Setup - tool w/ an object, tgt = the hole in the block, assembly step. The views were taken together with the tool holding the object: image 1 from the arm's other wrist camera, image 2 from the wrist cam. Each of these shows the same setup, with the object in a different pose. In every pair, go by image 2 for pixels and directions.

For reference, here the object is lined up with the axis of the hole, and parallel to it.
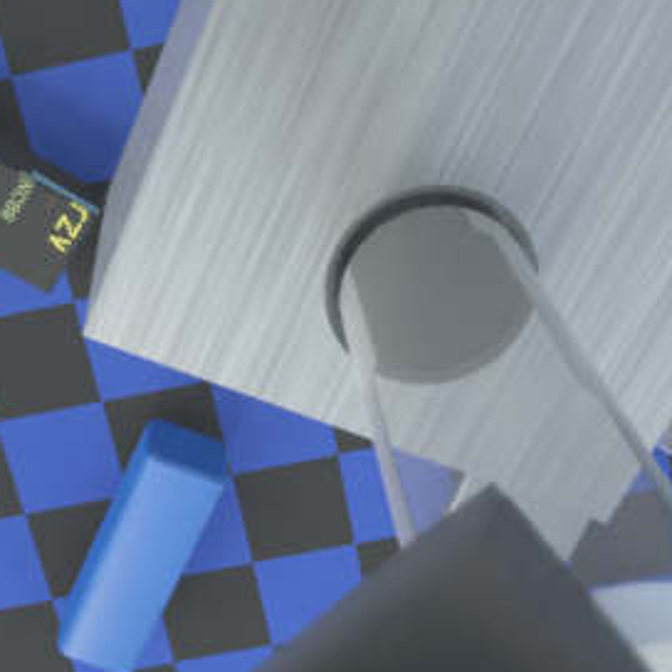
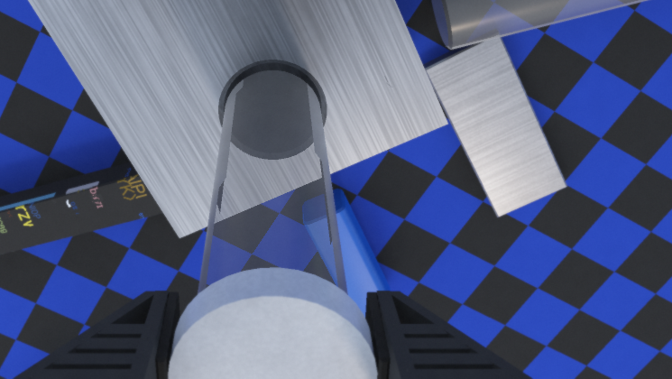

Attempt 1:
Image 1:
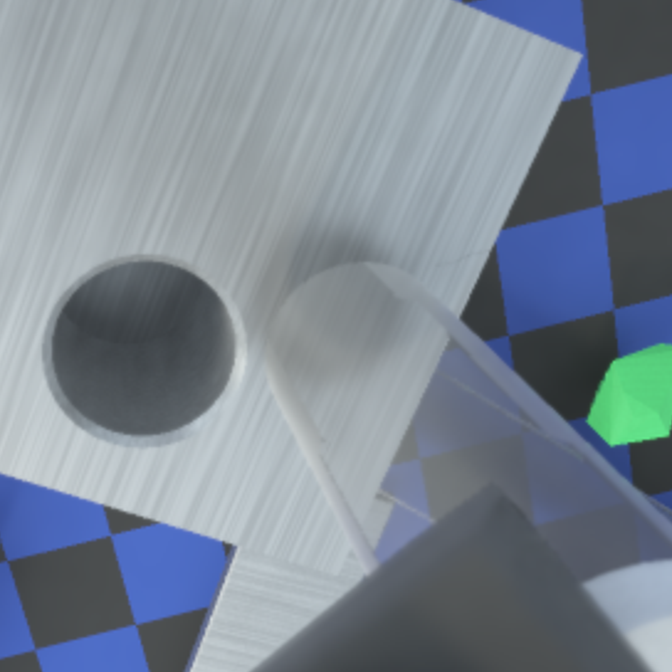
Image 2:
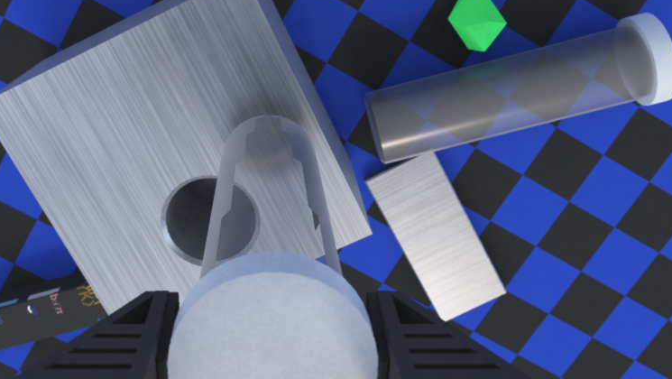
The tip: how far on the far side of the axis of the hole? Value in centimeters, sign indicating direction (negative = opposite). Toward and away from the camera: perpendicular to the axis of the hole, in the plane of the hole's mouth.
-2.60
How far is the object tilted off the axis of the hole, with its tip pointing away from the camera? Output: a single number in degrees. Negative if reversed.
1.2
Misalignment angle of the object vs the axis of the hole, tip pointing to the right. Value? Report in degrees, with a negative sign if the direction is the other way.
-0.5
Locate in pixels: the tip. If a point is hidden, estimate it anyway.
(268, 159)
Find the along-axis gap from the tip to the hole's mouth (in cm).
1.02

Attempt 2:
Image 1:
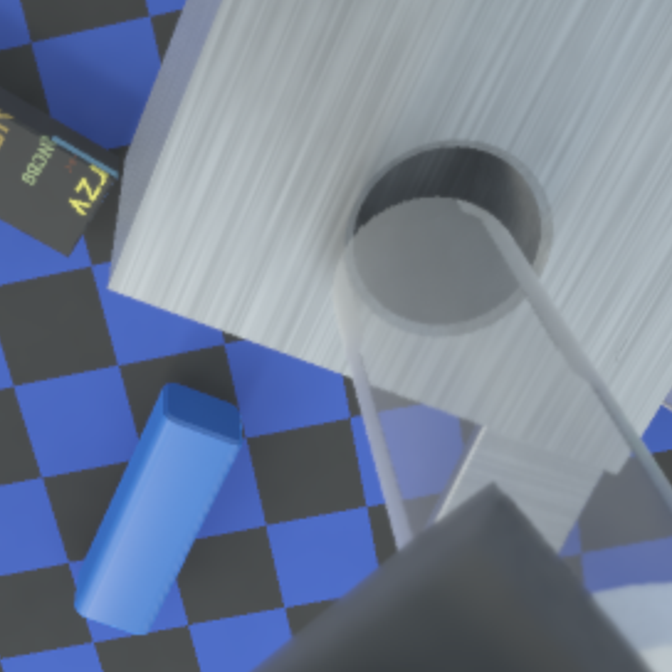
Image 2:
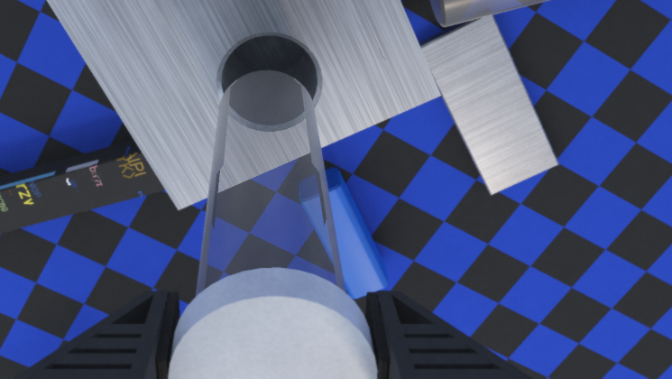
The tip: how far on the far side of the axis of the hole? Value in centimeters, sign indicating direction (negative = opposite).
0.54
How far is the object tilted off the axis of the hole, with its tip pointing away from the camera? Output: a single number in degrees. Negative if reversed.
0.0
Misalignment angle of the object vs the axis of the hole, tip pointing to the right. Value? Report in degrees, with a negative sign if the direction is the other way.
-0.7
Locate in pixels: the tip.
(266, 114)
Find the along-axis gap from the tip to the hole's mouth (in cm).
0.99

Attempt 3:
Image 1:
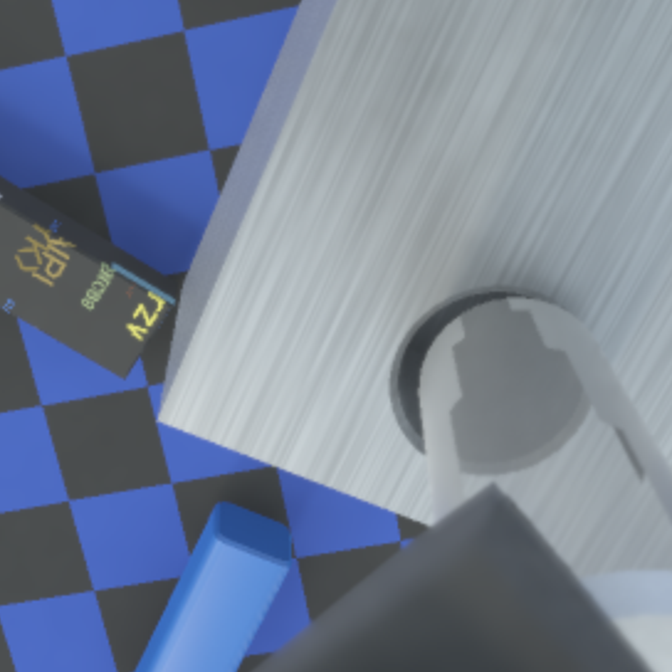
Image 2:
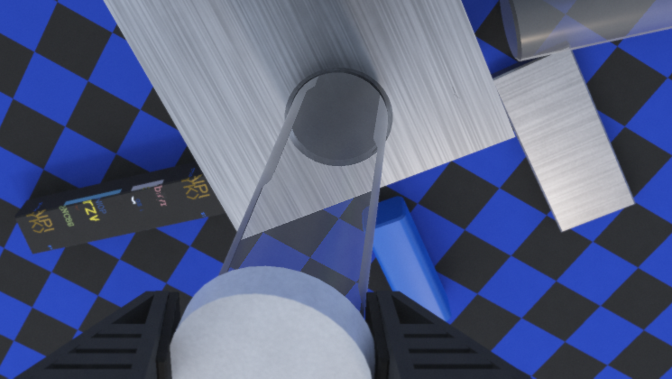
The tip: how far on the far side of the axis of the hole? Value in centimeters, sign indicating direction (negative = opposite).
-0.25
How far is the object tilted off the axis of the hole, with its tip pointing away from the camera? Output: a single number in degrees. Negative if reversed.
0.3
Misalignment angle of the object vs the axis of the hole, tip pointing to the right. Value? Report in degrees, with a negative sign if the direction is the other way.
6.1
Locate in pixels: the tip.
(339, 116)
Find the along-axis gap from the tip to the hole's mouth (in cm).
0.48

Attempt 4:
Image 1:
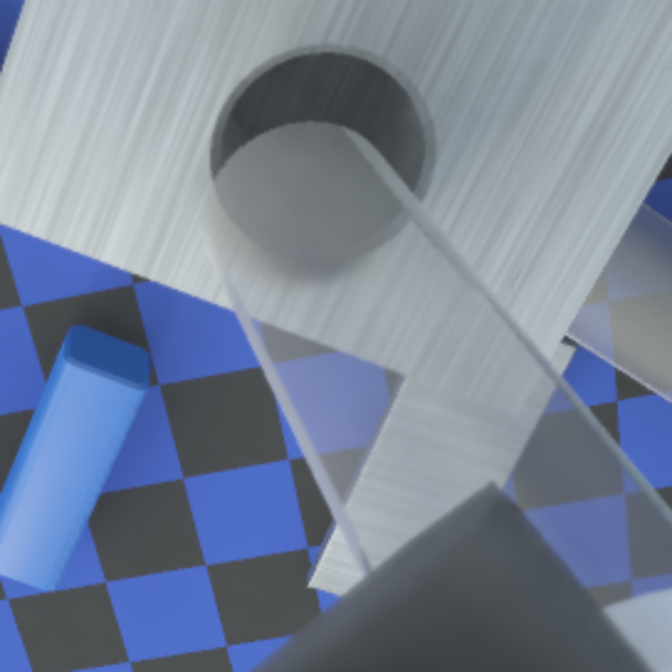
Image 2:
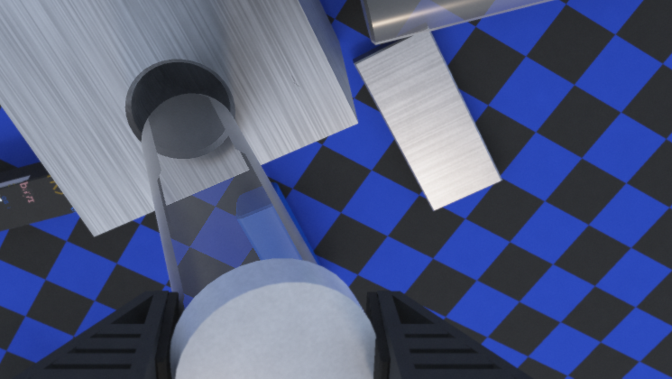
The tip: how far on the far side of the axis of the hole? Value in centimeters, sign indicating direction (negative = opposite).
0.61
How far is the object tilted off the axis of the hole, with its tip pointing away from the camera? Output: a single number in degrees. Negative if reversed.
9.2
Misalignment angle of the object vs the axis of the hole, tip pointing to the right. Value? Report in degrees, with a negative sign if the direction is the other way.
-11.6
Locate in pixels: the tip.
(189, 138)
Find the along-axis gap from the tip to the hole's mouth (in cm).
0.32

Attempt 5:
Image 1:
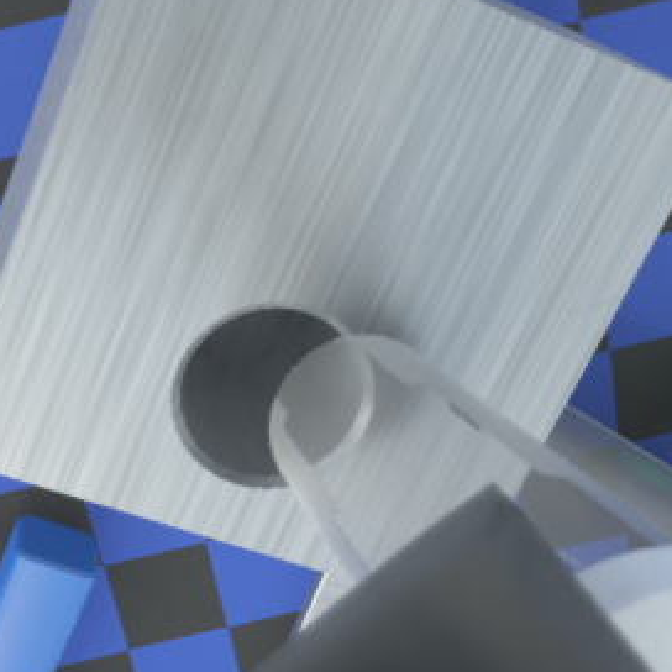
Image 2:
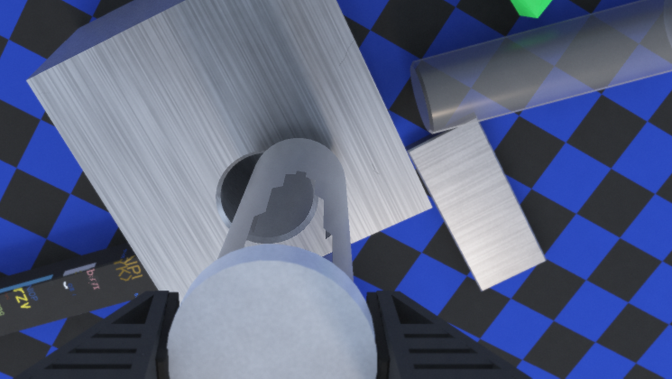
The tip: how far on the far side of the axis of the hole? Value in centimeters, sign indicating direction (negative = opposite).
-0.68
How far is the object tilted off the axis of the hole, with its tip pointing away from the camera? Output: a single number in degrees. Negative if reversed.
9.3
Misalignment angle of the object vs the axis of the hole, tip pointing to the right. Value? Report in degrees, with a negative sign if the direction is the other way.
5.1
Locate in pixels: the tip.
(298, 183)
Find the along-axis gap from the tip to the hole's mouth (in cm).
0.67
